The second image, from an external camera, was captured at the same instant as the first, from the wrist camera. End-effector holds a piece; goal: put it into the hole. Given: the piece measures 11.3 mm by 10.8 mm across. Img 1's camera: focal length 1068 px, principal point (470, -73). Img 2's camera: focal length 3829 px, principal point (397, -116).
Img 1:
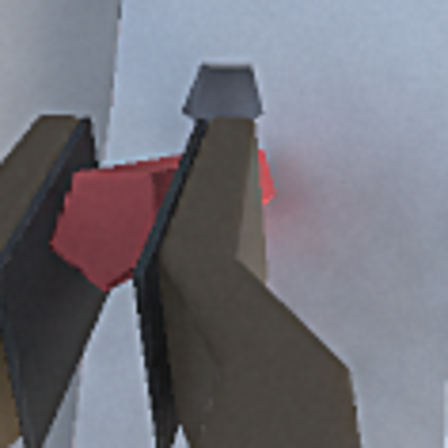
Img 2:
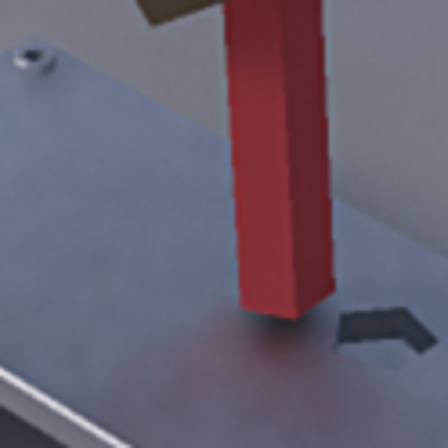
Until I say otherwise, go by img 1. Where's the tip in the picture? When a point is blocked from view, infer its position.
(238, 181)
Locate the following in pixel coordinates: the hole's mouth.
(223, 98)
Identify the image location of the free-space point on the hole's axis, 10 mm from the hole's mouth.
(206, 93)
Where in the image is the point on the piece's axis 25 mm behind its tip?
(197, 195)
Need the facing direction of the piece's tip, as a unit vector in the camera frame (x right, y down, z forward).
[-0.01, 0.16, 0.99]
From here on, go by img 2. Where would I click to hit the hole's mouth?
(383, 336)
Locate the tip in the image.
(284, 294)
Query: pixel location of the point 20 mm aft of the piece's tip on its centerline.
(277, 148)
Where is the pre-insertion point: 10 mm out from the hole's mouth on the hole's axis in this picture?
(387, 265)
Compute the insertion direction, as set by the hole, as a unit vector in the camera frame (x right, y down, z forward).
[-0.05, 0.87, 0.49]
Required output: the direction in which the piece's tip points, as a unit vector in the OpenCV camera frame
[0.03, 0.88, 0.47]
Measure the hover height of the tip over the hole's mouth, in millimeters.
1.7
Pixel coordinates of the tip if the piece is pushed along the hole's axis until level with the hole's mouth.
(284, 306)
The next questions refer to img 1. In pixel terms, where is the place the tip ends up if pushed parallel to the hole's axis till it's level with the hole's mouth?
(241, 181)
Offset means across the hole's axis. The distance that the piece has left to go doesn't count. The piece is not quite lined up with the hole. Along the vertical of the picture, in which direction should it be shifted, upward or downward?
Upward
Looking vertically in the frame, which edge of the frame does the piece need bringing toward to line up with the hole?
The top edge
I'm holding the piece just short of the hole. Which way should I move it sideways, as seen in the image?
Left.
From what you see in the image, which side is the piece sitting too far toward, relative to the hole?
The right
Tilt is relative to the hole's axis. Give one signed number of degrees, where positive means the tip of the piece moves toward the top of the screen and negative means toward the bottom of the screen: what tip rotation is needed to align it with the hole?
-4
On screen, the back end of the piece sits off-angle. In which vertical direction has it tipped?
Down
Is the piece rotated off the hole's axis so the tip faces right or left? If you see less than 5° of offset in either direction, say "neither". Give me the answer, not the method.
neither
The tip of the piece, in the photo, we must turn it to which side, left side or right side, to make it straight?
right
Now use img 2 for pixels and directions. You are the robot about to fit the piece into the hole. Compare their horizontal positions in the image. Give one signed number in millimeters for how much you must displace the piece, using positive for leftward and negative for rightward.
-11.6 mm
